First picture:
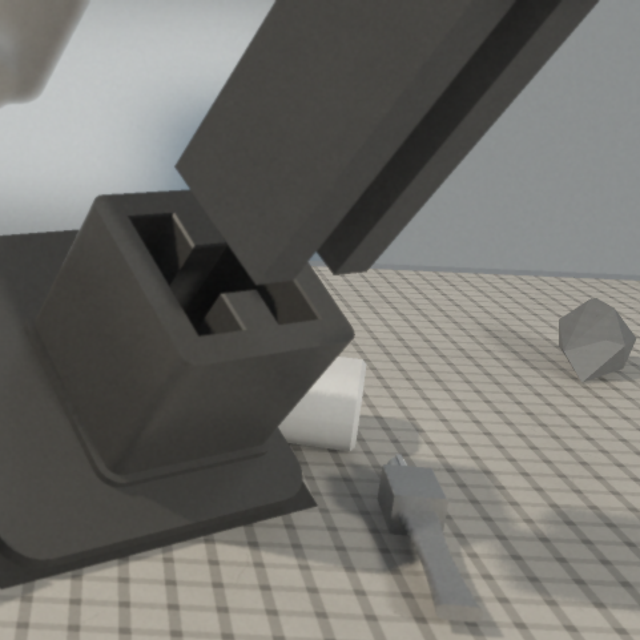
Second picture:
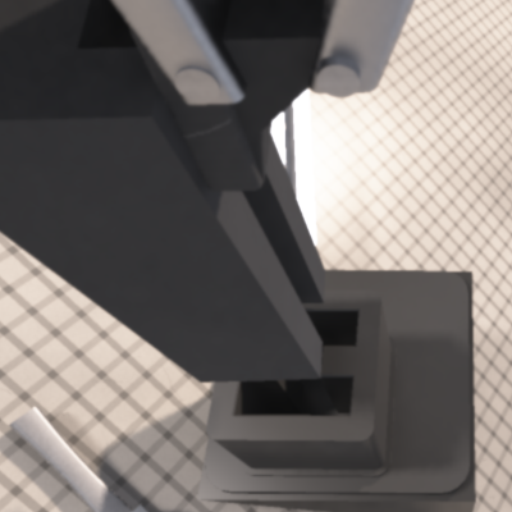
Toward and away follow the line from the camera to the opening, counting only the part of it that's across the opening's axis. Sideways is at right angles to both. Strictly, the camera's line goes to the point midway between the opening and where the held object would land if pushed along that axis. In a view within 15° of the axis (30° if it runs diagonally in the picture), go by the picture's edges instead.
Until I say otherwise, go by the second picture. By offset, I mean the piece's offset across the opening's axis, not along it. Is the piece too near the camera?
No
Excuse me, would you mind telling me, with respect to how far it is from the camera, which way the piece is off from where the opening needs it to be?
Too far from the camera
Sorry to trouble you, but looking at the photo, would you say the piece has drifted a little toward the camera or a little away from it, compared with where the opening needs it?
away
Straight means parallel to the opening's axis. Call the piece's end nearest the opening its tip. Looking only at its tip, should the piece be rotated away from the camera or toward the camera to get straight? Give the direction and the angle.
Toward the camera, 3°
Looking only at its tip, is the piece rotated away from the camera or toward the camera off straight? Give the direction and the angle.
Away from the camera, 3°
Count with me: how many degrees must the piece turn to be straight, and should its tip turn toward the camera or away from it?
3 degrees, toward the camera.
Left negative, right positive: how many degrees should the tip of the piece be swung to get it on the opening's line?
-2°
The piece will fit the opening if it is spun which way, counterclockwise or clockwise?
clockwise
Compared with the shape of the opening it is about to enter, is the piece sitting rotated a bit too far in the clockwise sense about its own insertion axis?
No
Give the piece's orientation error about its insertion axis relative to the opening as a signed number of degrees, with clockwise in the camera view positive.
-3°
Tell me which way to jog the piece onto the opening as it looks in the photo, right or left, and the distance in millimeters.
Right, 3 millimeters
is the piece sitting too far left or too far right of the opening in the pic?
too far left
